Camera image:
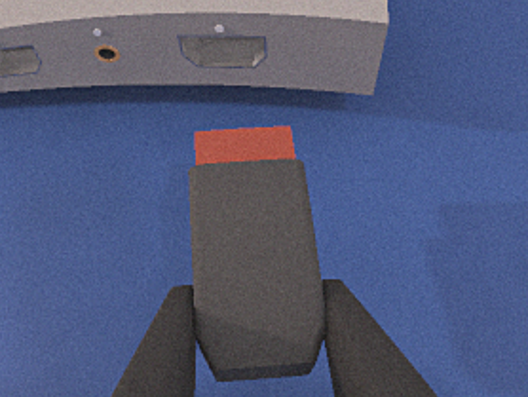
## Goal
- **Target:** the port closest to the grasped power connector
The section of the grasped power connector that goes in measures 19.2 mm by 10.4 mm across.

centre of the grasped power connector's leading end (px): (242, 142)
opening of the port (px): (223, 51)
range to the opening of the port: 13.1 cm
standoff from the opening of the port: 28 mm
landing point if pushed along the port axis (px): (255, 48)
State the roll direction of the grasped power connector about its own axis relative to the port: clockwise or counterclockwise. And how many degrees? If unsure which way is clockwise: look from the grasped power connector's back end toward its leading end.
4 degrees clockwise
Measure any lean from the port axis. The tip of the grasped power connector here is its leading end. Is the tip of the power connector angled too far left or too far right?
Too far left
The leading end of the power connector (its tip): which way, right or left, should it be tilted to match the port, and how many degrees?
Right, 10°
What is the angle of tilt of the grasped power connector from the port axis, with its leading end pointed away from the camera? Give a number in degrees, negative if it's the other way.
5
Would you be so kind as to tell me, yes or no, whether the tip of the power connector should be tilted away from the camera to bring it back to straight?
No
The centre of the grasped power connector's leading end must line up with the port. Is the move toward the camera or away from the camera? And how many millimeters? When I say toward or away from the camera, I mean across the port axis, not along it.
3 mm away
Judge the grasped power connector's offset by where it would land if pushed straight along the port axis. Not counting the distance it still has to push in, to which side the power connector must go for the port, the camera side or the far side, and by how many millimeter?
To the far side, 3 mm.
